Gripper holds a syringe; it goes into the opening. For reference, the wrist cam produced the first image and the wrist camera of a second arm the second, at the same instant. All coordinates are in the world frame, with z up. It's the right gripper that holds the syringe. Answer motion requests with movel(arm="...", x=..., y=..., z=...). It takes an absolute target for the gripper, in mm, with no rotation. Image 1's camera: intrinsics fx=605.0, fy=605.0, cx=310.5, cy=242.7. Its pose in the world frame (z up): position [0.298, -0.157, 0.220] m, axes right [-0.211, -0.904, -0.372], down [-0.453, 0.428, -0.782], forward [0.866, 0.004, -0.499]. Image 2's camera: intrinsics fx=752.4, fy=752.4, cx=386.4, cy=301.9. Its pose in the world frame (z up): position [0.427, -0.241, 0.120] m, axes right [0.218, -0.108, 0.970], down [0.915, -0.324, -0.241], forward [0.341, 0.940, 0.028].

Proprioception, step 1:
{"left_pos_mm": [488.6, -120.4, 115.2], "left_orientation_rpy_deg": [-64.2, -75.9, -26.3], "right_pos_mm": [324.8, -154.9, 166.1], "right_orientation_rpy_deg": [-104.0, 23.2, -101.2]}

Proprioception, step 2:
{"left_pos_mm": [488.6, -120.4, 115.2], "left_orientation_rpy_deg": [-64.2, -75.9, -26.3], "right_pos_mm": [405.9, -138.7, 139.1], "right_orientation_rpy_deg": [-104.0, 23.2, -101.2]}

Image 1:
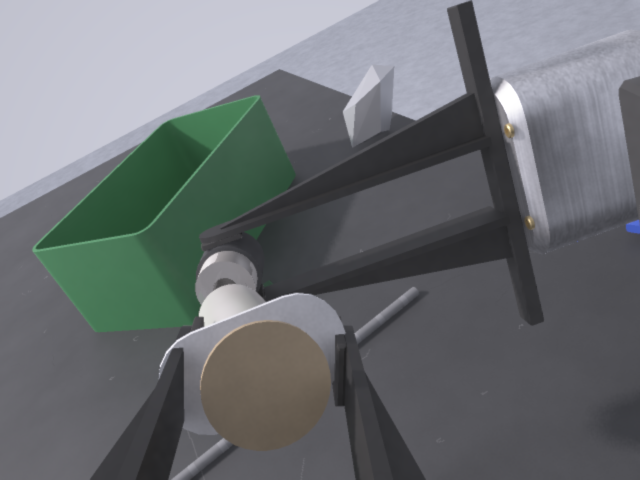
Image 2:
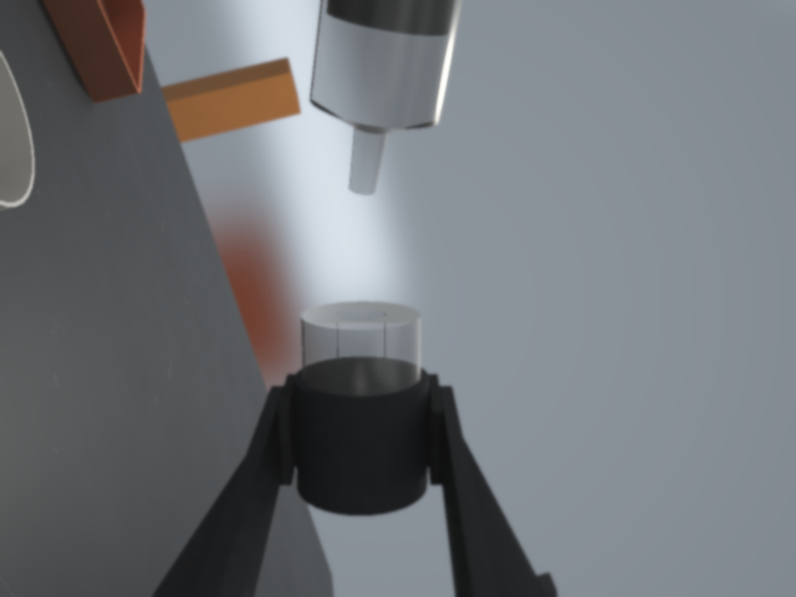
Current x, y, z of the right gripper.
[405.9, -138.7, 139.1]

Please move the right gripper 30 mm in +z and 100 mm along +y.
movel(arm="right", x=405.9, y=-38.7, z=169.1)
